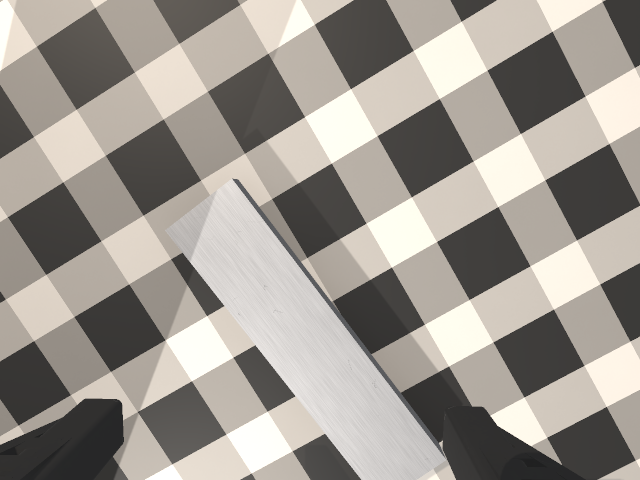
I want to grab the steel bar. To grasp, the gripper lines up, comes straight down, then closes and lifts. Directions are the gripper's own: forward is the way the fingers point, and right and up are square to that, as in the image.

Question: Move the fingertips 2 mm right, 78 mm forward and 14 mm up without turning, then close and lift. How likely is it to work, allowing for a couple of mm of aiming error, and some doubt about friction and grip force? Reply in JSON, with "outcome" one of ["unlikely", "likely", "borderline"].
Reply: {"outcome": "unlikely"}
